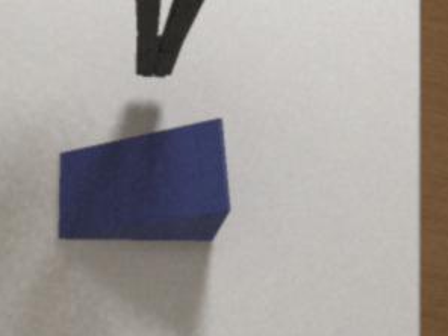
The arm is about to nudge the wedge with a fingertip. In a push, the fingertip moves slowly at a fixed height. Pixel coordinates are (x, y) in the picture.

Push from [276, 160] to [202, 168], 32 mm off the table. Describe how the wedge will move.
It slides along with almost no turn.
